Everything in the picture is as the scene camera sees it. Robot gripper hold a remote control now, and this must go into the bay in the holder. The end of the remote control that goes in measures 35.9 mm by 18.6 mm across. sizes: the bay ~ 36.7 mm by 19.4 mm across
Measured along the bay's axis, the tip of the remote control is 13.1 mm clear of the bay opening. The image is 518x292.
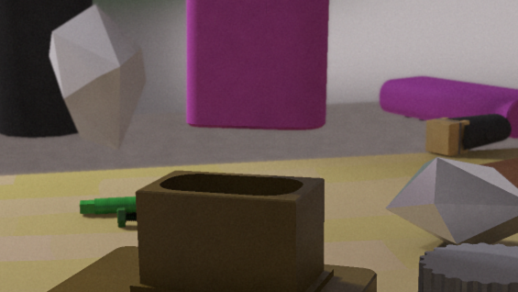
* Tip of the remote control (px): (255, 126)
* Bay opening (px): (230, 184)
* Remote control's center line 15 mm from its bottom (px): (255, 67)
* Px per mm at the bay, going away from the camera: 0.9
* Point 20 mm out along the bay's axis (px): (228, 106)
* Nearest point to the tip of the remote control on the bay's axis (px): (229, 133)
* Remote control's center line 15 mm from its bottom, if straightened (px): (254, 68)
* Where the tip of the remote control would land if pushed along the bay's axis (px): (255, 175)
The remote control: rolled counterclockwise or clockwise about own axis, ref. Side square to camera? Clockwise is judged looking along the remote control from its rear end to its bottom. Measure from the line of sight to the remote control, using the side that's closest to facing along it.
Clockwise
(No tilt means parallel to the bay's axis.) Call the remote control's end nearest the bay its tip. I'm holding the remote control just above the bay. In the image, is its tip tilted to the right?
No
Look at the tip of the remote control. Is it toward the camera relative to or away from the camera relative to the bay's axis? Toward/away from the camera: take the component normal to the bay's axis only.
Away
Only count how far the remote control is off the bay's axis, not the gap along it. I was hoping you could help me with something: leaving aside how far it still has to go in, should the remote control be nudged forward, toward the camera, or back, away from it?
forward
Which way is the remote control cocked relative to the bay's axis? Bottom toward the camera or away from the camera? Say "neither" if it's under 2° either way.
Toward
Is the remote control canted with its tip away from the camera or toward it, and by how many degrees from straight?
Tip toward the camera, 4.8°
